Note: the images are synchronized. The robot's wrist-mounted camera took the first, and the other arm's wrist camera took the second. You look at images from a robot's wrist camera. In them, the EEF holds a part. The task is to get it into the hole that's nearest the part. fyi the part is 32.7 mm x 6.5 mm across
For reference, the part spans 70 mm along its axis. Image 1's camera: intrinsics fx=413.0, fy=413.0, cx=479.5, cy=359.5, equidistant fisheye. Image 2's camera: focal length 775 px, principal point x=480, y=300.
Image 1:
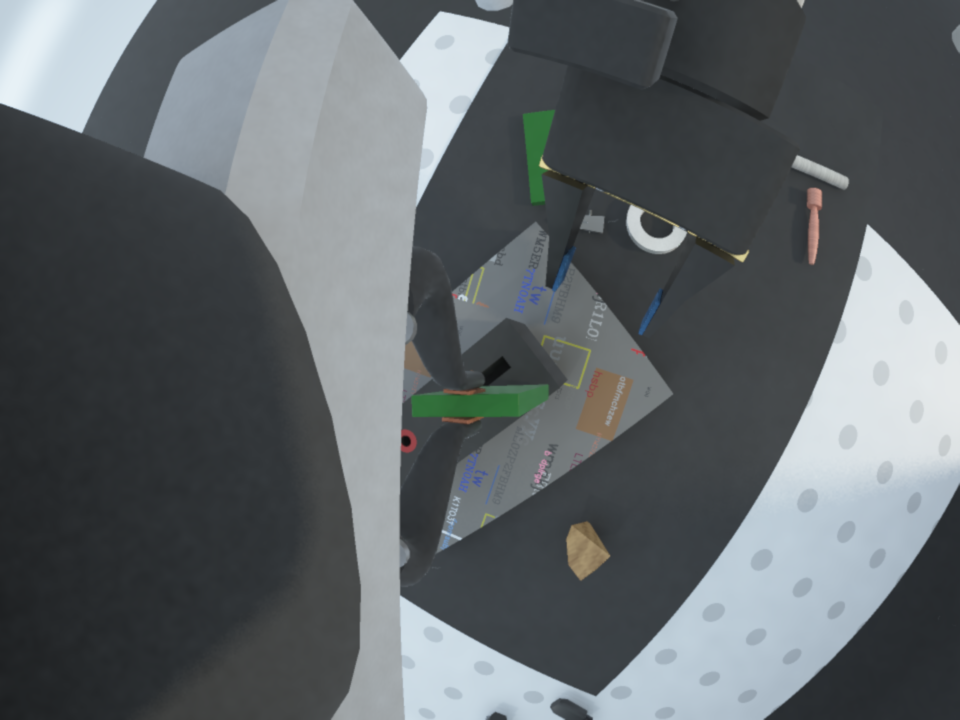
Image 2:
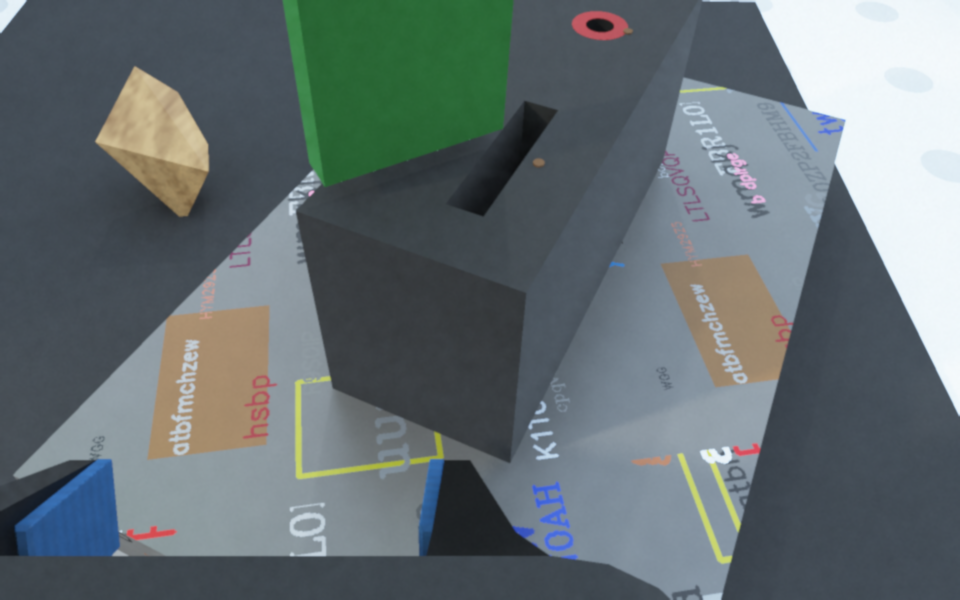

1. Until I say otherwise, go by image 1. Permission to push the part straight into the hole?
Not yet. Tilt the part's tail end 3° down in the image, pivoting on its tip. Twist it 35° counterclockwise, as seen from its tail end. Shift the part 16.6 mm left and 3.7 mm up in the image. Then slide it straight in.

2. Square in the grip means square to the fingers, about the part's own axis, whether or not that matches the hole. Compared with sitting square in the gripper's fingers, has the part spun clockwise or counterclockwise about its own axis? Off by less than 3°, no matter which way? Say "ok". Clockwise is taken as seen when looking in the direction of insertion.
counterclockwise
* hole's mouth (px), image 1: x=479, y=383
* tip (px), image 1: x=512, y=392
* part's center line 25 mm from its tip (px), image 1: x=499, y=396
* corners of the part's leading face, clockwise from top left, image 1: x=477, y=386, x=548, y=384, x=548, y=399, x=477, y=400
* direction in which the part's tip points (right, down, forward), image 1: [0.28, 0.02, 0.96]
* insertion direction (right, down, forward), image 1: [0.28, -0.03, 0.96]
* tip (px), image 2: x=409, y=146
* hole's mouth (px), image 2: x=505, y=153
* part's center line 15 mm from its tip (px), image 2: x=406, y=68
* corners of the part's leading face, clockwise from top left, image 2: x=309, y=163, x=484, y=108, x=503, y=129, x=325, y=188
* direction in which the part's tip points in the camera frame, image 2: [-0.04, 0.63, 0.77]
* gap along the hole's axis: 4.5 mm
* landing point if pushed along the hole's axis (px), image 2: x=410, y=167
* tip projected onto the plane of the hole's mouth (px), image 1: x=514, y=391

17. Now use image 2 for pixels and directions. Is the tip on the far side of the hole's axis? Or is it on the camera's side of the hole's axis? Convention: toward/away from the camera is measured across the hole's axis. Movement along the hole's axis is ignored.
camera's side

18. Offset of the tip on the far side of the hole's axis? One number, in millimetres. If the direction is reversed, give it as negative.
-3.9

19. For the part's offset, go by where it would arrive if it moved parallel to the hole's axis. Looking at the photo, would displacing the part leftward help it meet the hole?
No

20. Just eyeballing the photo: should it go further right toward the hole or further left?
It should go further right.
